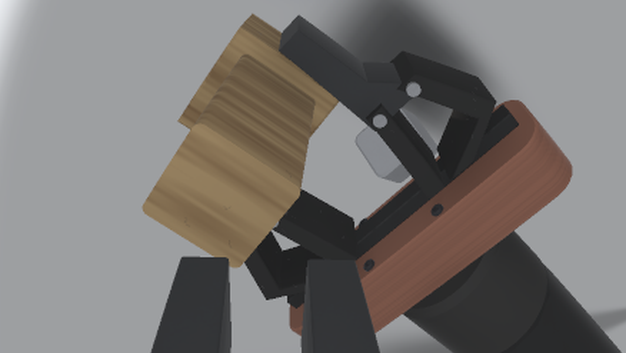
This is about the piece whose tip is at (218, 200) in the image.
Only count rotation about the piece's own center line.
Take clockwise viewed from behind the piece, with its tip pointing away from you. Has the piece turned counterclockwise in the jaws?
No
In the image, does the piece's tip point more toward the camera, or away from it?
Toward
